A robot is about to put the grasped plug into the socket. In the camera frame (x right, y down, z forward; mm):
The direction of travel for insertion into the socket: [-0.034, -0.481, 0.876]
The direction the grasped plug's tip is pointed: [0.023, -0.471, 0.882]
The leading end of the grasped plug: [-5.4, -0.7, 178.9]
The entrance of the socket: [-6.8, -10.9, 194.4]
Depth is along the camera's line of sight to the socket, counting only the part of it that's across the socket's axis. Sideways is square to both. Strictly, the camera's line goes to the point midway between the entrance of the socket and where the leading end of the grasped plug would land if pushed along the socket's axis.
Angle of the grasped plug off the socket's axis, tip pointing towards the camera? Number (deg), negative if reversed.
-1

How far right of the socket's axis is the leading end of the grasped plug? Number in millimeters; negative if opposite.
0.8

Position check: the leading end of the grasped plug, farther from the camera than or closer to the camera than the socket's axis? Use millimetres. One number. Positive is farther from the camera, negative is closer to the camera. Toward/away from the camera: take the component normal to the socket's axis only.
1.4

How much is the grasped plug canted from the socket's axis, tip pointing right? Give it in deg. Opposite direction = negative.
3
